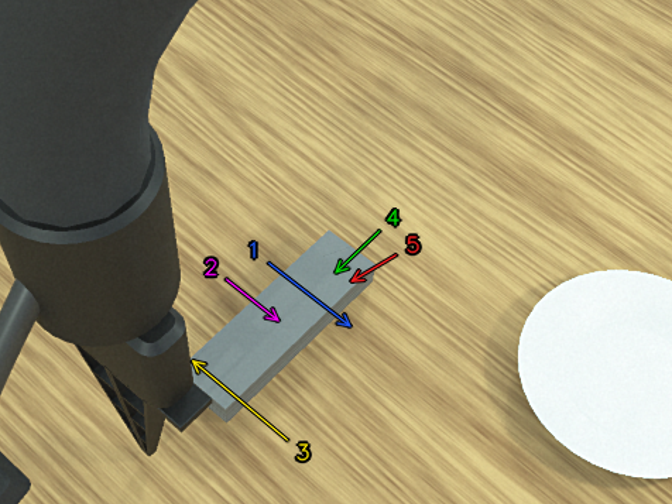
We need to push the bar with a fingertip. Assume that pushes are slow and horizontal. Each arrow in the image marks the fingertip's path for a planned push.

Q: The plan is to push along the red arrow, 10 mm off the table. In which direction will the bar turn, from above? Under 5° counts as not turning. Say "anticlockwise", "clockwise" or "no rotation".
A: no rotation
